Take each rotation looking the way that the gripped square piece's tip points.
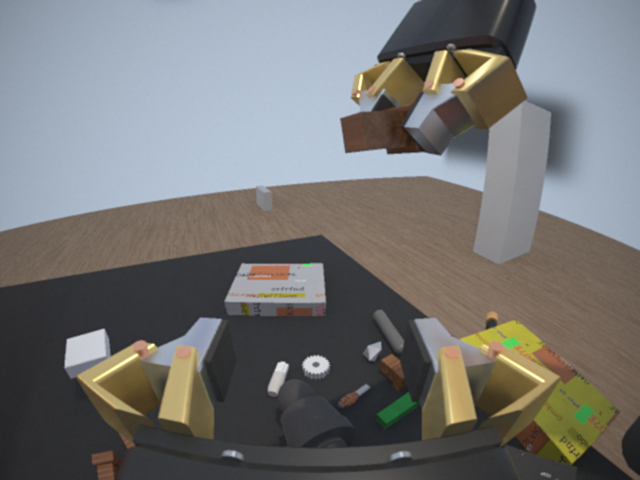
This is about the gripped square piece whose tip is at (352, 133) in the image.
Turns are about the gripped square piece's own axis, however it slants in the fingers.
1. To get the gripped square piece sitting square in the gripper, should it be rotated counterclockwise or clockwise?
Counterclockwise
